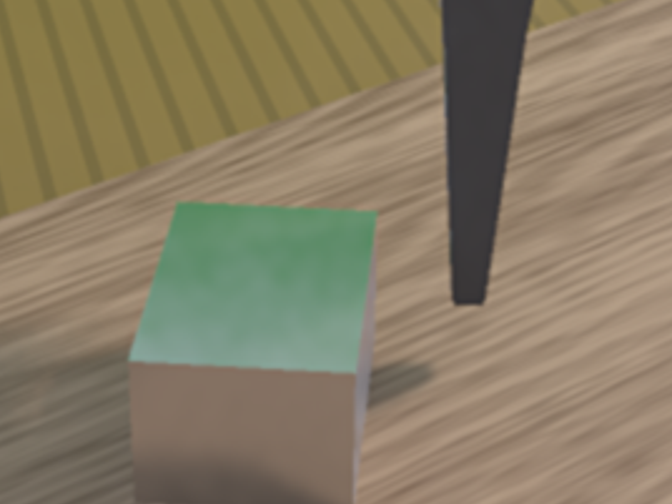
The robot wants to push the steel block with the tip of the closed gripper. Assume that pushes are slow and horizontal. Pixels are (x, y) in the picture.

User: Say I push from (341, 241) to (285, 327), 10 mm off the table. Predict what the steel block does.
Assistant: It slides along with almost no turn.
